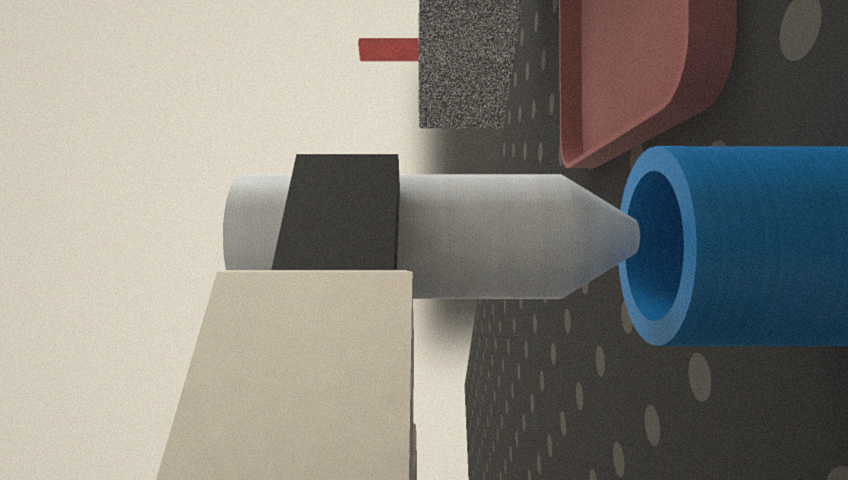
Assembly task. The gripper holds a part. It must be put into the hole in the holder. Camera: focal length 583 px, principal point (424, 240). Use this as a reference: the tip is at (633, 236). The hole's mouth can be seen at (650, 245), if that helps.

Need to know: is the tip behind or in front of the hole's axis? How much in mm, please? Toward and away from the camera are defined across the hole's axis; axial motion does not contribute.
2 mm behind

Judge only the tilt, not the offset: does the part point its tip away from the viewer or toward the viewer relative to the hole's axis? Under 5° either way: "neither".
neither
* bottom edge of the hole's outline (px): (650, 320)
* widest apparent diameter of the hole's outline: 150 px
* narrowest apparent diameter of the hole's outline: 59 px
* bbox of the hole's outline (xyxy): [624, 171, 683, 320]
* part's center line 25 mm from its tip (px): (511, 236)
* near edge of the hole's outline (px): (683, 246)
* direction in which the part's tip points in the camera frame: [1.00, 0.00, 0.00]
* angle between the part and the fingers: 90°
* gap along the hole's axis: 3 mm
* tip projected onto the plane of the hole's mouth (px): (647, 236)
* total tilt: 0°
